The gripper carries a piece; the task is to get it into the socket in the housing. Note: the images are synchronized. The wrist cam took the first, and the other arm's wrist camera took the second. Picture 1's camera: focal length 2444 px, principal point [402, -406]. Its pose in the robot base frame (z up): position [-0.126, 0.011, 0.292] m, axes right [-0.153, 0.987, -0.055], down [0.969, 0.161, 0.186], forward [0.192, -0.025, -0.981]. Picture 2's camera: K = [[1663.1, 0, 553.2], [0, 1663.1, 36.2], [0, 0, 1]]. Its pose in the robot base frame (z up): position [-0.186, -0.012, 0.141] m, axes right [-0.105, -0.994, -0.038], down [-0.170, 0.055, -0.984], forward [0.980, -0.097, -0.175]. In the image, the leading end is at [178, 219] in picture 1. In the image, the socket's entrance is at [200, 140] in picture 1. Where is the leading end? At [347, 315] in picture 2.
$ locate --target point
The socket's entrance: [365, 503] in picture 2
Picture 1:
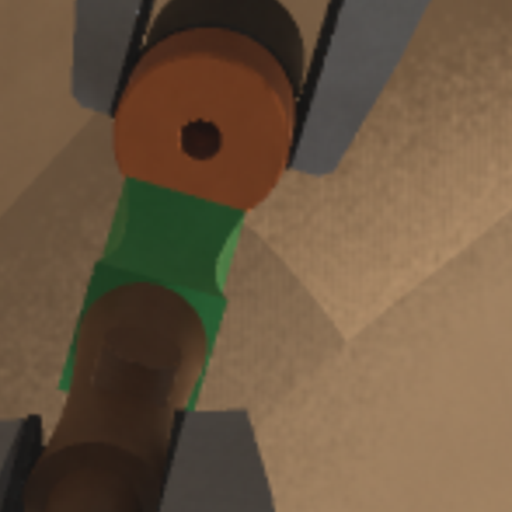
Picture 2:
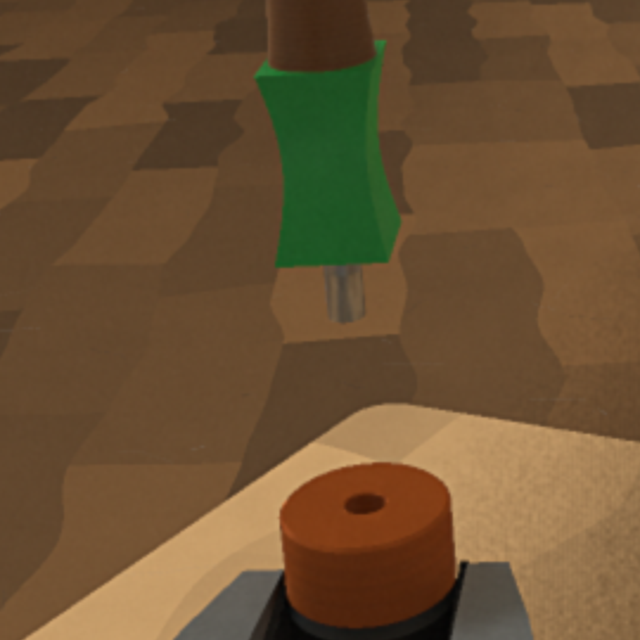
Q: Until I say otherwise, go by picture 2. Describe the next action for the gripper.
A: It's lined up and straight, so guide it straight in.
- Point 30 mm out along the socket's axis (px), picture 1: [166, 257]
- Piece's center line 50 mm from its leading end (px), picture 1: [102, 483]
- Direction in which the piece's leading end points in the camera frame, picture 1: [0.02, -0.12, 0.99]
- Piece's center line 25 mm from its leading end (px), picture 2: [324, 76]
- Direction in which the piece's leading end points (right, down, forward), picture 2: [0.06, 0.97, 0.25]
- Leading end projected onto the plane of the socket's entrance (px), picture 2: [364, 502]
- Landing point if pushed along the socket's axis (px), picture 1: [201, 140]
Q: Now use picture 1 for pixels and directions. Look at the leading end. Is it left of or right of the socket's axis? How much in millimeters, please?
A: Right, 0.1 mm
